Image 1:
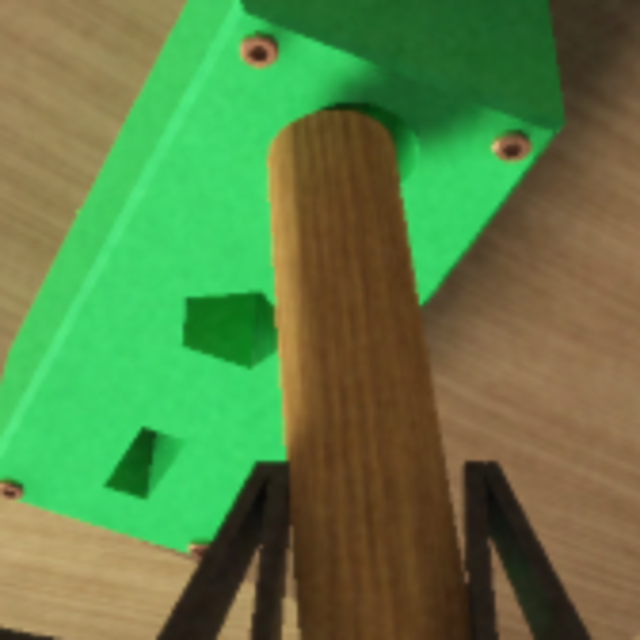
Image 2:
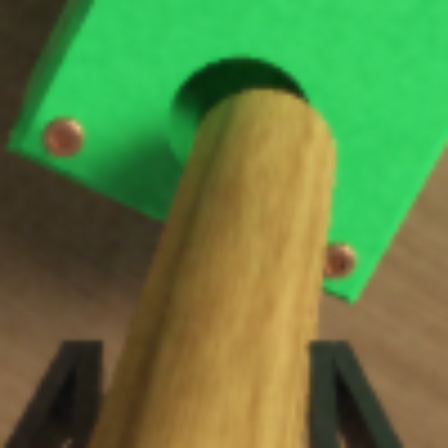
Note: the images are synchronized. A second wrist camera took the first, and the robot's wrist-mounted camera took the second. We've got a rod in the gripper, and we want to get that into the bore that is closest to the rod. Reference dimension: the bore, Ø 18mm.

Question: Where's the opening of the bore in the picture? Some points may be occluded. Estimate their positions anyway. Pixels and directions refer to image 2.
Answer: [240, 125]
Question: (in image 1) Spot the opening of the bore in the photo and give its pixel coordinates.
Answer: [353, 151]
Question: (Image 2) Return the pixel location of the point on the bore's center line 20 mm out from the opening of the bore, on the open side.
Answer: [241, 186]
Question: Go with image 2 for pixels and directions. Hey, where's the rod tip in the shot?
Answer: [264, 156]
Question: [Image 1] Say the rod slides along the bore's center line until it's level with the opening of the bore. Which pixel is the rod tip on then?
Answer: [332, 137]
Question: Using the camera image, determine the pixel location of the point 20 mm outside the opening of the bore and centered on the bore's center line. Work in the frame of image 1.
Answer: [350, 256]
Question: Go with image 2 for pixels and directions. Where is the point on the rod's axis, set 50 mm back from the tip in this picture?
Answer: [220, 348]
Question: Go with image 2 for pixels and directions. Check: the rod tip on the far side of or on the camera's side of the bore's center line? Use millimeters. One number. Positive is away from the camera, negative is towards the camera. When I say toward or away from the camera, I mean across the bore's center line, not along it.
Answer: 2.7
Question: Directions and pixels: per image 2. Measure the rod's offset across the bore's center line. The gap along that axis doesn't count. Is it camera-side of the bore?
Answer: No.
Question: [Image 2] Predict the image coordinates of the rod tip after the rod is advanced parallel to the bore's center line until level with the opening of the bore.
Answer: [263, 144]
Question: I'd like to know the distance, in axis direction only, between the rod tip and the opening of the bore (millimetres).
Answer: 4.2 mm
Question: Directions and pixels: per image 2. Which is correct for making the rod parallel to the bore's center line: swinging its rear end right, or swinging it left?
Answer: Right
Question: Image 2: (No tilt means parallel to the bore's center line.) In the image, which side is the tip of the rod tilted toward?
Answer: Right
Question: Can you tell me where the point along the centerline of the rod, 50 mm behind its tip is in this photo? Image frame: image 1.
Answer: [364, 458]
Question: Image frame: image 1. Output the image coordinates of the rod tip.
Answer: [331, 158]
